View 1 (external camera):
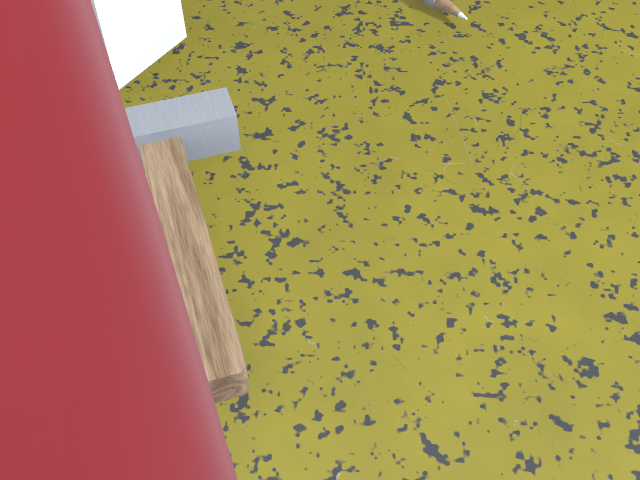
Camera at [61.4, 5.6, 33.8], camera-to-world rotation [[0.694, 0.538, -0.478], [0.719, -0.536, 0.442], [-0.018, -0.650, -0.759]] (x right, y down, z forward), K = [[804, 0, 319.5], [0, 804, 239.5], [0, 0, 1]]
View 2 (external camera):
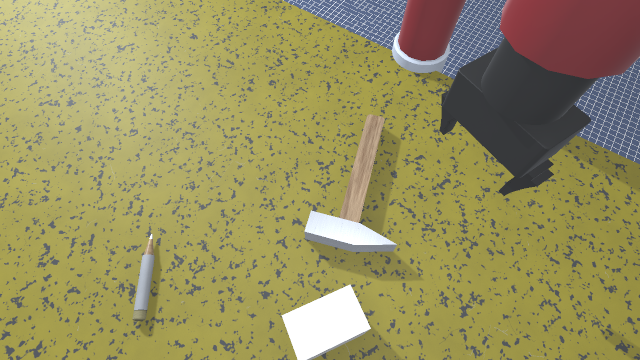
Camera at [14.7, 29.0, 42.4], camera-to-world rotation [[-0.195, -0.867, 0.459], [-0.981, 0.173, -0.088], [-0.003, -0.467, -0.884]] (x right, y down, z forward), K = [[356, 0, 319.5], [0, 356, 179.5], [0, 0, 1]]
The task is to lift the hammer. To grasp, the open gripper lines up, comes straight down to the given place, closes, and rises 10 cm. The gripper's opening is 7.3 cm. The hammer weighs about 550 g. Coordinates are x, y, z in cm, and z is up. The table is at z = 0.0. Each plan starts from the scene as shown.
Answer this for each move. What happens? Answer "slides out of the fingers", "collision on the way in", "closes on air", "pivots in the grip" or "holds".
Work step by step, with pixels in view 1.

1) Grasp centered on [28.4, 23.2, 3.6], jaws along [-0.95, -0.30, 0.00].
Open fingertips: [102, 91] and [204, 129]
Their height above the table: 3.6 cm
Way in: clear.
Between the pads: nothing. They close 0.8 cm short of it.
Answer: closes on air

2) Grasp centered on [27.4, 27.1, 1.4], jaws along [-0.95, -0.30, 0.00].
Open fingertips: [151, 83] and [248, 118]
Their height above the table: 1.4 cm
Way in: clear.
The fingers overlap it by 1.3 cm from their tips.
They meet a corner or a slope.
That's too steep for friction to hold.
Answer: slides out of the fingers

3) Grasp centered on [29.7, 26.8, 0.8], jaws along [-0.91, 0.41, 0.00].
Open fingertips: [206, 92] and [237, 166]
Their height above the table: 0.8 cm
Way in: clear.
The fingers overlap it by 2.0 cm from their tips.
Width at the pads: 2.7 cm
Once gripped, the pads press on it head-on.
Weight: about 550 g
Center of mass: [166, 143], 3.6 cm horizontally from the middle of where it's gripped
The pads can hold that.
Answer: holds
